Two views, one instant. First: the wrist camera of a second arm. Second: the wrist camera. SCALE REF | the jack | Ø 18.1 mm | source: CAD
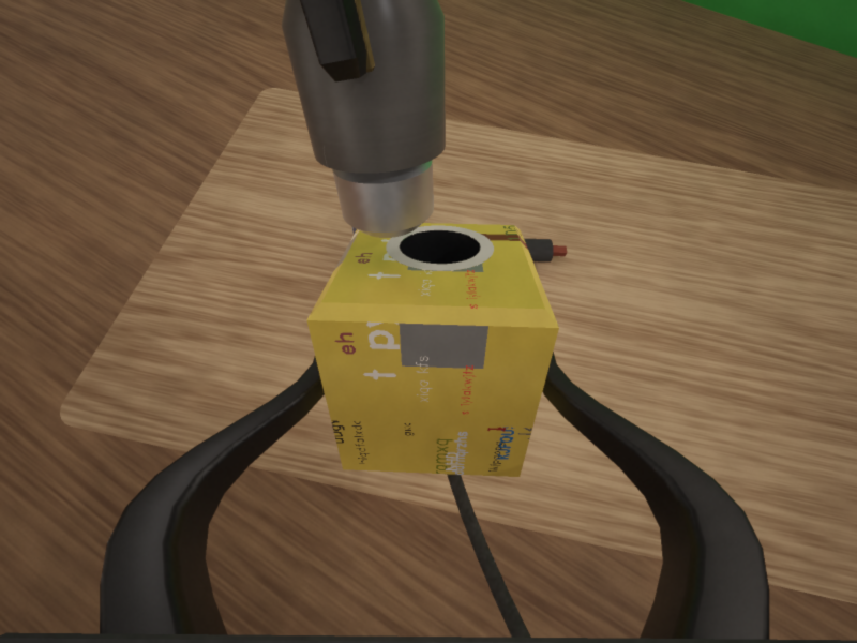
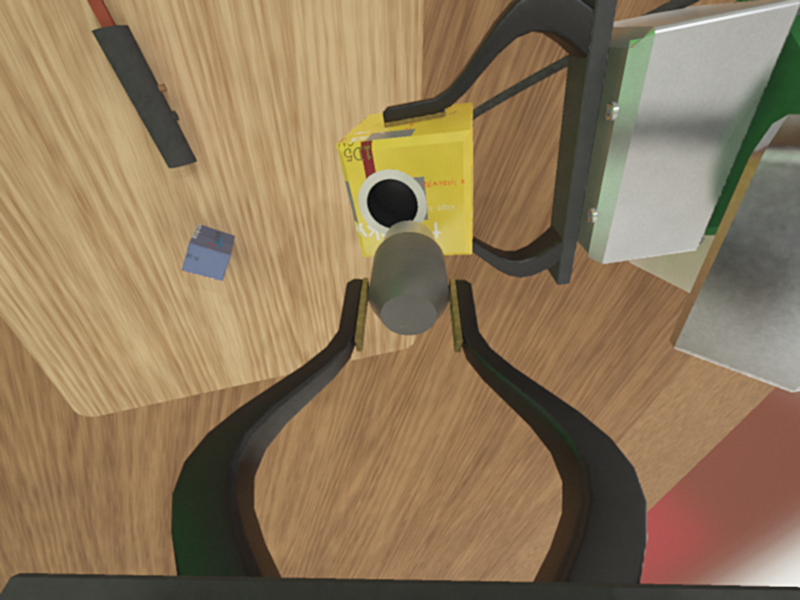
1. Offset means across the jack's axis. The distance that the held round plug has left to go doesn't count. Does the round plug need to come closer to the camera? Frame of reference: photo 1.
No.

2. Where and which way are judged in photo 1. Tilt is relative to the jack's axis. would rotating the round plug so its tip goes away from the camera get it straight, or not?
no

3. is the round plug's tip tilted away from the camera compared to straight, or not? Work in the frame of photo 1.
yes

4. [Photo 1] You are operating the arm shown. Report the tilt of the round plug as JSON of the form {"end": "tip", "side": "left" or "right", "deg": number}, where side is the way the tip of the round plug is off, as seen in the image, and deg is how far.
{"end": "tip", "side": "right", "deg": 2.8}

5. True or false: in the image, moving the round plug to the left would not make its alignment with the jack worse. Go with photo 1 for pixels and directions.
False

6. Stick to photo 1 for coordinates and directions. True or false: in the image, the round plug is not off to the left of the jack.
False
